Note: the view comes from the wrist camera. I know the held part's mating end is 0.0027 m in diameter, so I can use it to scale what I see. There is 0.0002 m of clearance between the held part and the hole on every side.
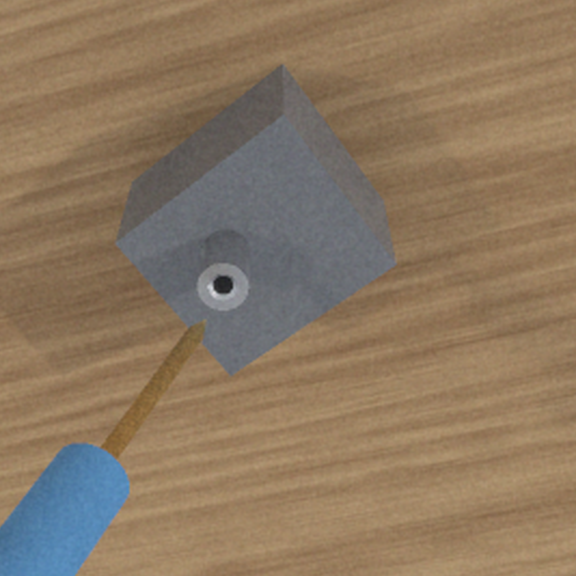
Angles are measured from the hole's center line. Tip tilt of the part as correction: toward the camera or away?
As correction, the tip should be tilted 7.3° away from the camera.
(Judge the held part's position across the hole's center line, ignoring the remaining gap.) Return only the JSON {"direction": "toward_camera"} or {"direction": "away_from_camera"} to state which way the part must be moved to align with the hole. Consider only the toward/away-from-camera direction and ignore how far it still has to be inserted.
{"direction": "toward_camera"}
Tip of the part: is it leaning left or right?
Right.
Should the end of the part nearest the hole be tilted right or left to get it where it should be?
left
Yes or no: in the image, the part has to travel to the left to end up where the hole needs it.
No
